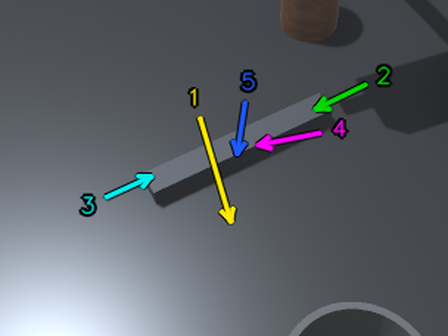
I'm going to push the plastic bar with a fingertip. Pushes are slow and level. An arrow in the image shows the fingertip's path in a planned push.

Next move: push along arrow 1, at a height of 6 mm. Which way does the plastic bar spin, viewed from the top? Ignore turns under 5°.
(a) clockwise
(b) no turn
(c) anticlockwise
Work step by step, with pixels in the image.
The push goes from (200, 118) to (230, 221).
In the image, it goes mostly down.
The center of mass is at (240, 146).
The push's line passes left of the center of mass.
Pushing down, left of the center of mass, turns it counterclockwise.
Answer: c
